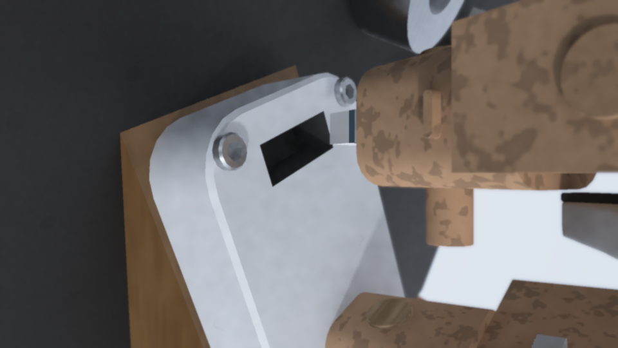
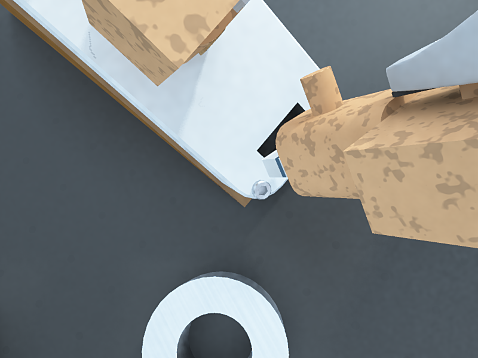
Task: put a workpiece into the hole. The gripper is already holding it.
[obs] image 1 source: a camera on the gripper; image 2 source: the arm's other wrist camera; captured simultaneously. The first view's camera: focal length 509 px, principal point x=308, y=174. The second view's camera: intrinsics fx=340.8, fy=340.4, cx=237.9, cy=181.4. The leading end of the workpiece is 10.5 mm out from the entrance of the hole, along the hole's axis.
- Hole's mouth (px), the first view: x=299, y=146
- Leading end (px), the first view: x=366, y=131
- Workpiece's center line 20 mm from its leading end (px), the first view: x=451, y=122
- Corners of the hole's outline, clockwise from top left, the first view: x=259, y=145, x=323, y=110, x=333, y=147, x=272, y=187
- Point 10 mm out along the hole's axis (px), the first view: x=343, y=142
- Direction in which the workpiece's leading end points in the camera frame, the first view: [-0.55, 0.00, 0.83]
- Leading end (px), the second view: x=285, y=154
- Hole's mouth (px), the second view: x=285, y=134
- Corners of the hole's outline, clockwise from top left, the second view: x=297, y=102, x=313, y=119, x=273, y=167, x=256, y=150
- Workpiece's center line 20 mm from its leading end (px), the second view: x=343, y=148
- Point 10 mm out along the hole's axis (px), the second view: x=301, y=136
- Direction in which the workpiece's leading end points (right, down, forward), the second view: [-0.55, 0.00, 0.83]
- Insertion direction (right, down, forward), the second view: [-0.32, -0.17, 0.93]
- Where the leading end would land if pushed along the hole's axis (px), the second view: x=270, y=150
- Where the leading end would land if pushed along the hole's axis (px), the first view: x=320, y=136
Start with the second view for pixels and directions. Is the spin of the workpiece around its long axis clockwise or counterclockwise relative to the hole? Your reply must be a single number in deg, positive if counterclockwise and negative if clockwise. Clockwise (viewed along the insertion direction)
-23
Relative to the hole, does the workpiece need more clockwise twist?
No.
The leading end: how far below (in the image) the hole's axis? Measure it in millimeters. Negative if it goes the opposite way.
+5.6
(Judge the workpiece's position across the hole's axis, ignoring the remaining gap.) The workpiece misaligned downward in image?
Yes
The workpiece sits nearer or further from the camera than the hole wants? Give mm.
Nearer, 4.2 mm.
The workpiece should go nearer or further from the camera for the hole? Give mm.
Further, 4.2 mm.
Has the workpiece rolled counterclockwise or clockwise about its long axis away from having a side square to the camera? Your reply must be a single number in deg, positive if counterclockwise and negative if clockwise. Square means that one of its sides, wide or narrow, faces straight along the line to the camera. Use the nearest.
+22
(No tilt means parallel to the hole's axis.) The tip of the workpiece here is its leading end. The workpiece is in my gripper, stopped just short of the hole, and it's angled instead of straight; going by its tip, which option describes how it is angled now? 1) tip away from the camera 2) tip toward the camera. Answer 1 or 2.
2
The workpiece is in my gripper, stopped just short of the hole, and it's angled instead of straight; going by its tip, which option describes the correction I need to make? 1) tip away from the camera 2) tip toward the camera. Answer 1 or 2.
1
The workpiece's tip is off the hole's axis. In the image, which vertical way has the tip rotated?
Down
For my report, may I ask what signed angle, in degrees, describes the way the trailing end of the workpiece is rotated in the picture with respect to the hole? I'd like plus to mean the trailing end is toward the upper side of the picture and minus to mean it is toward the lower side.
+11°
